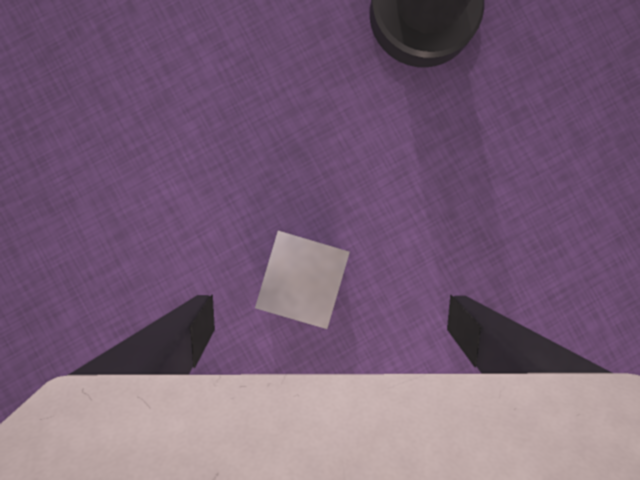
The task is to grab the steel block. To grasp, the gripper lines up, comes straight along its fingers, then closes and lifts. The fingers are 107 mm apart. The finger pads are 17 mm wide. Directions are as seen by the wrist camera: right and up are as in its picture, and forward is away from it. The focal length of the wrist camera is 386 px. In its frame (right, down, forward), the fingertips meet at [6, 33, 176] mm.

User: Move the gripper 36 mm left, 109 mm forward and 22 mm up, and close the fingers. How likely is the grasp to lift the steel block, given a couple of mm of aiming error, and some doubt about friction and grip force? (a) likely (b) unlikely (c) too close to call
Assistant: a

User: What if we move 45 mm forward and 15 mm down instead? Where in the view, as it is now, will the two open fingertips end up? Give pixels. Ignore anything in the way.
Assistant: [235, 323] and [422, 323]

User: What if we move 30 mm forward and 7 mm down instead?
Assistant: [229, 315] and [429, 315]

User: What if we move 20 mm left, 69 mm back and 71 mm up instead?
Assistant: [73, 99] and [458, 104]

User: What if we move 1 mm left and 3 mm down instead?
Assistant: [211, 319] and [446, 319]

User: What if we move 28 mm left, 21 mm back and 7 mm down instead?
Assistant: [129, 340] and [397, 339]

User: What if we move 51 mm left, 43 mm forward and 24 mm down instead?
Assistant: [144, 341] and [334, 340]

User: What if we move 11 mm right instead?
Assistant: [237, 312] and [471, 312]
